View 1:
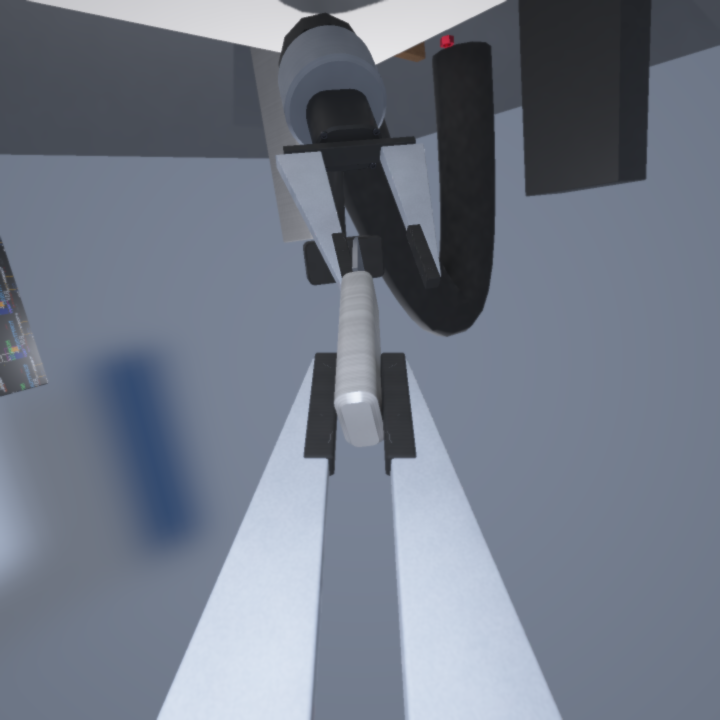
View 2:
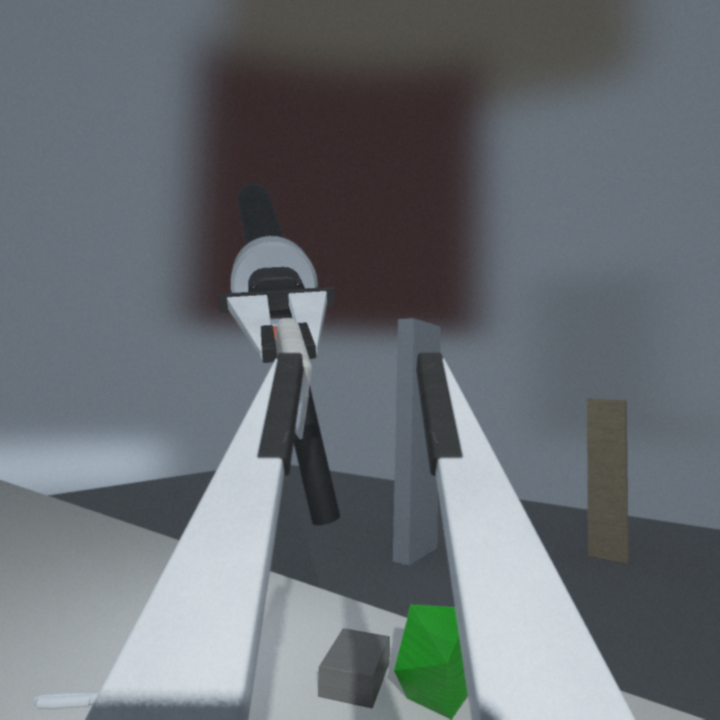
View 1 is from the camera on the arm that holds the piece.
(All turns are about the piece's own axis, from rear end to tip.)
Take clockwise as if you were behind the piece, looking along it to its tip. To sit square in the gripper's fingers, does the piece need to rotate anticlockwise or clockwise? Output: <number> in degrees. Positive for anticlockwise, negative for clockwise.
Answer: -11
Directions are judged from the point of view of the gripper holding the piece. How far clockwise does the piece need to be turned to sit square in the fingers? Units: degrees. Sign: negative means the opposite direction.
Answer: 11
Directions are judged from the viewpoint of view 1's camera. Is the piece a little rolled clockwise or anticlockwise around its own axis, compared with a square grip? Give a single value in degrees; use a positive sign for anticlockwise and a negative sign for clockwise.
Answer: 11
